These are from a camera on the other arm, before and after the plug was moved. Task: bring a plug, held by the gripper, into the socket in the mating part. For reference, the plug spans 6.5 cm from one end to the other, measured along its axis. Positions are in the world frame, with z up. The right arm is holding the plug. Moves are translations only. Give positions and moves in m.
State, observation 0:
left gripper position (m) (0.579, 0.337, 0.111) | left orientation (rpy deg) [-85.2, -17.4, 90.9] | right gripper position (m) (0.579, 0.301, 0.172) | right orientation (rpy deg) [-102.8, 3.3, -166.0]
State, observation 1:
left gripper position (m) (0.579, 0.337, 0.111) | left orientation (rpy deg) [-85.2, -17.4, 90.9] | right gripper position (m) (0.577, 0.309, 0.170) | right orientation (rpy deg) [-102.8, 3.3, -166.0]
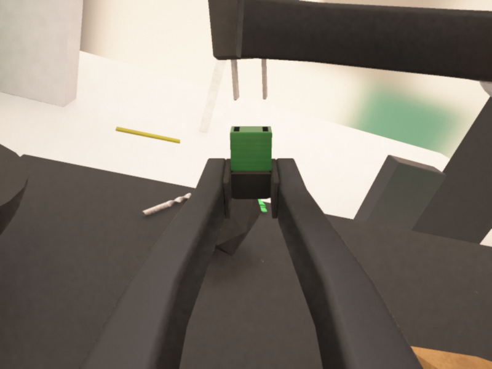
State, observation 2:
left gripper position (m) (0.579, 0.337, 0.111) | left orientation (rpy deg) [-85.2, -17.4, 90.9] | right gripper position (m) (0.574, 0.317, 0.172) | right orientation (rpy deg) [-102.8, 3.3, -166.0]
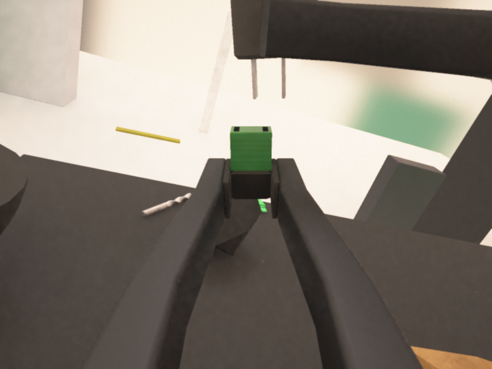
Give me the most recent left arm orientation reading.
[-85.2, -17.4, 90.9]

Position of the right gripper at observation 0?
(0.579, 0.301, 0.172)

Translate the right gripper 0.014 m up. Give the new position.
(0.574, 0.317, 0.186)
